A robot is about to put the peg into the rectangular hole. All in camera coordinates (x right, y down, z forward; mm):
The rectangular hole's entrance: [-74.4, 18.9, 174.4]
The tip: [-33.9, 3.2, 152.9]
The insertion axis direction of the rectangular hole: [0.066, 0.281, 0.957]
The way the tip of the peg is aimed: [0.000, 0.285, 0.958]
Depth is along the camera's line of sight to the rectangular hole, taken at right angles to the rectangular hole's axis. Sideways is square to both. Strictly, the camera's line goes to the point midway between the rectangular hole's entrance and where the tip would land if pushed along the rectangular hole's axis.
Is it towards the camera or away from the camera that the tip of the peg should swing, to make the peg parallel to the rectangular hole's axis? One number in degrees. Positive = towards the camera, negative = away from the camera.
3

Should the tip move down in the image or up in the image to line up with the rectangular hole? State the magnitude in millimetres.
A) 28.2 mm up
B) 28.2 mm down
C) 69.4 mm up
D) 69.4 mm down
B

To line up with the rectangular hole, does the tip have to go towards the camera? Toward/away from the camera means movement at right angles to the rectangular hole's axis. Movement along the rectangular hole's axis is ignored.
no

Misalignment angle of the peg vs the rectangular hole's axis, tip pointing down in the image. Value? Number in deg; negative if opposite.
2
